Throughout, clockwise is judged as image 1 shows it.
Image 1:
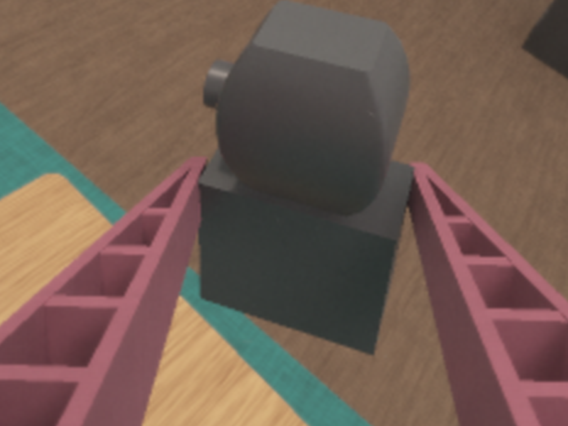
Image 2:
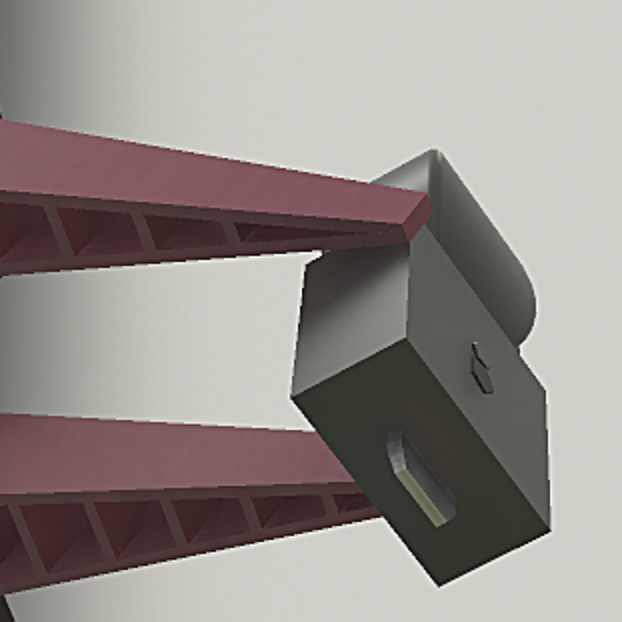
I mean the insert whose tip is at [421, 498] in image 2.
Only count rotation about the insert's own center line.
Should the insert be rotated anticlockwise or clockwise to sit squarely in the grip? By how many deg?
16.0° anticlockwise
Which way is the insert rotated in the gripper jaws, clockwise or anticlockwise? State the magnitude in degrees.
16.0° clockwise
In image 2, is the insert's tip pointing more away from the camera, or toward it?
toward
